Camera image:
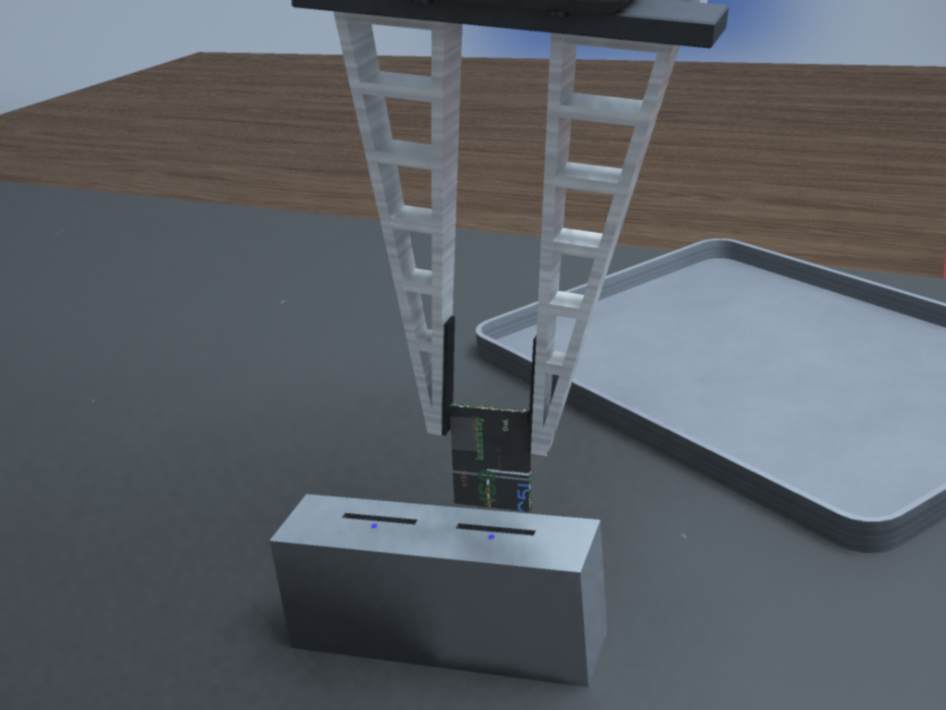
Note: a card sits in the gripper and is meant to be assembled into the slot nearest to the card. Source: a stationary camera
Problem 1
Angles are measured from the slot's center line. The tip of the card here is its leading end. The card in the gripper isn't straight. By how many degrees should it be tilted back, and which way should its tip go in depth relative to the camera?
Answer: 6°, tip away from the camera
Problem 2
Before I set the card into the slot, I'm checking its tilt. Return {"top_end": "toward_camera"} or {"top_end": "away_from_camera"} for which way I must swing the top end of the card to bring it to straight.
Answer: {"top_end": "toward_camera"}
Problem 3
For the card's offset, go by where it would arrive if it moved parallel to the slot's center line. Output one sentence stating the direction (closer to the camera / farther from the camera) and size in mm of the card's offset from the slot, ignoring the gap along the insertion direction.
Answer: The card is 1.0 mm farther from the camera.
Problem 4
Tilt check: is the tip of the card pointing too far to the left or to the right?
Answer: left
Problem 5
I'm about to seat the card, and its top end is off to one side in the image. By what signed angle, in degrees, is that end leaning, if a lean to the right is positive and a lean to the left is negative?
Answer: 4°
